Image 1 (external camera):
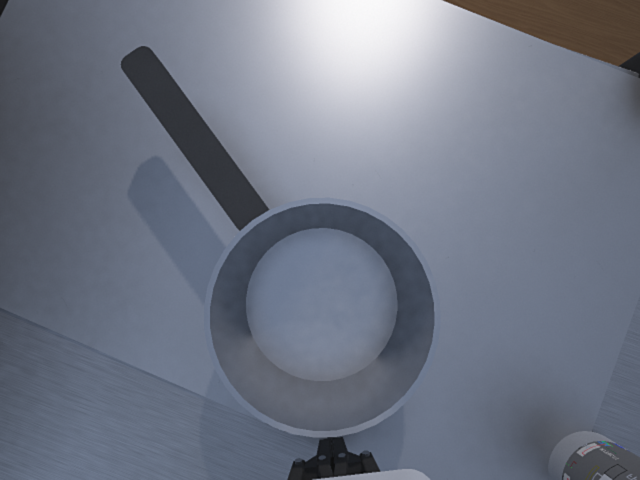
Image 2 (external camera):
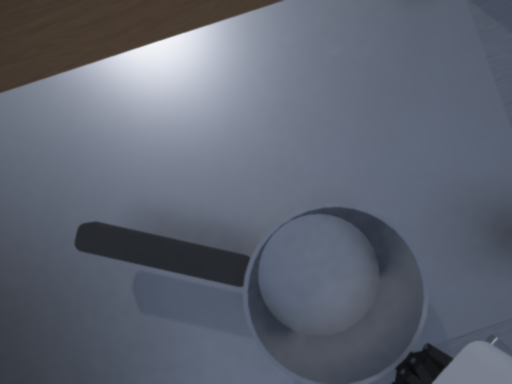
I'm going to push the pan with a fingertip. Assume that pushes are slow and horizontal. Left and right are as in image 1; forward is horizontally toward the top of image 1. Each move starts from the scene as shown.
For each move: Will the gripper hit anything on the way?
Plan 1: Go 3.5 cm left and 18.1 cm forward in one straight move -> Yes
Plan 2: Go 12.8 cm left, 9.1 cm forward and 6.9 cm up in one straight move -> Yes
